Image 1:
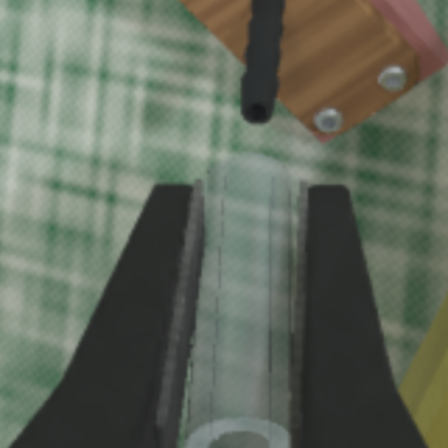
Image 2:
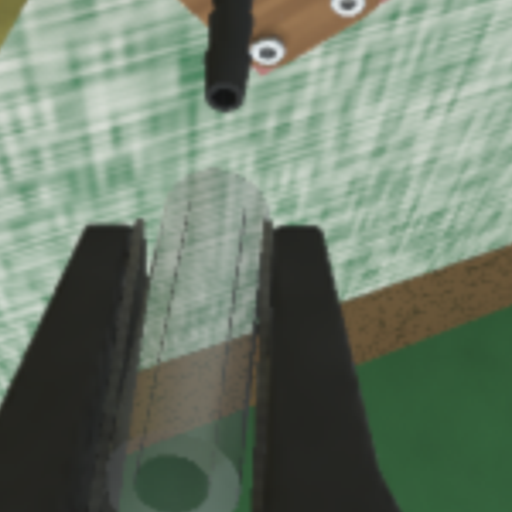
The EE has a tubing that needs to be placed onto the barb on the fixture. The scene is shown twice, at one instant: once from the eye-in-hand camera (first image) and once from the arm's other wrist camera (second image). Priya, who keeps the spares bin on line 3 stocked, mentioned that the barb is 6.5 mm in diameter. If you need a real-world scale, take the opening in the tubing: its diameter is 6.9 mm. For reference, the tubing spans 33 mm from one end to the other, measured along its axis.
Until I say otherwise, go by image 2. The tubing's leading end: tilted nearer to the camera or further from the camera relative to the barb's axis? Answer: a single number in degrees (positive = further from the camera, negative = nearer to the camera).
9
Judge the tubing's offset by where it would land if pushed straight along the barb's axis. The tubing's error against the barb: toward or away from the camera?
Away
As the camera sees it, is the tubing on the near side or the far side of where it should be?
the far side
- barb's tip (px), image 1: x=256, y=112
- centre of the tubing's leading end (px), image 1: x=248, y=180
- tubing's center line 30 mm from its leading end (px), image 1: x=240, y=414
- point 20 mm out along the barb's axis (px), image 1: x=246, y=216
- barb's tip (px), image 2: x=224, y=97
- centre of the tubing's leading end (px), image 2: x=216, y=212
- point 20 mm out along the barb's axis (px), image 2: x=213, y=234
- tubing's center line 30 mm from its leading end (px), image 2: x=177, y=451
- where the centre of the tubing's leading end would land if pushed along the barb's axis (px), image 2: x=225, y=108
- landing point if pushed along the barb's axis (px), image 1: x=256, y=102
